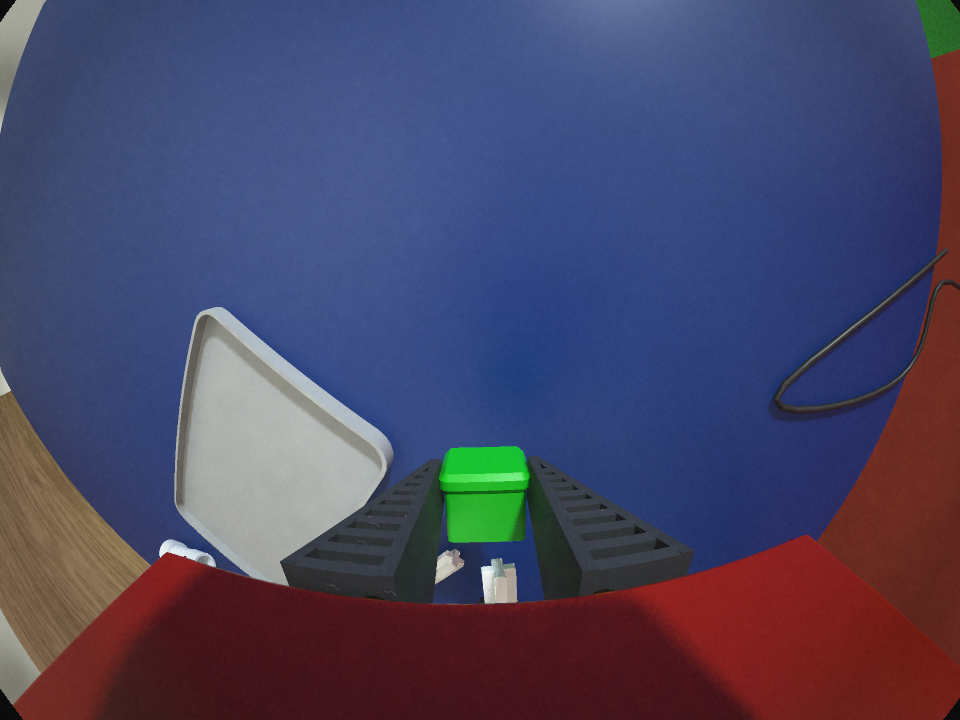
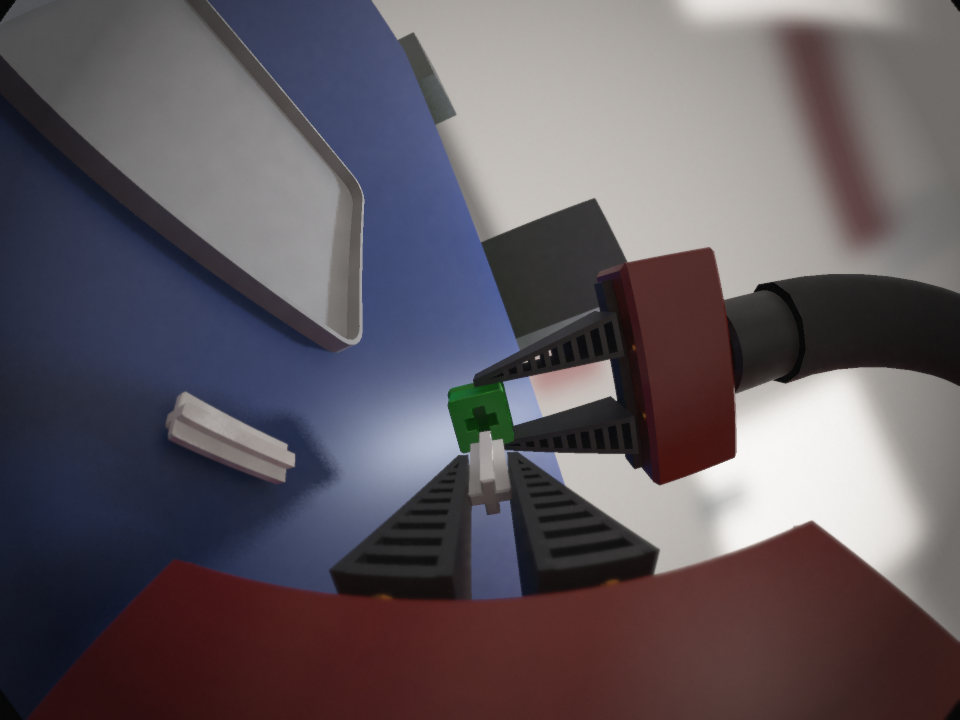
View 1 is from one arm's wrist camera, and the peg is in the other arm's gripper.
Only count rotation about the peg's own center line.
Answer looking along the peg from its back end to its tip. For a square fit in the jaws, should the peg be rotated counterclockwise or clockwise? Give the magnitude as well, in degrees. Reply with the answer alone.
6 degrees clockwise
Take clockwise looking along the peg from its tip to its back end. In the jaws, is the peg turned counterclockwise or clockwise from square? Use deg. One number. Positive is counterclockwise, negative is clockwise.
-6
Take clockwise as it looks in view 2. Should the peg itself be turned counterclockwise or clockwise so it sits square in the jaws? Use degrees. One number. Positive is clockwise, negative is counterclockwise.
6
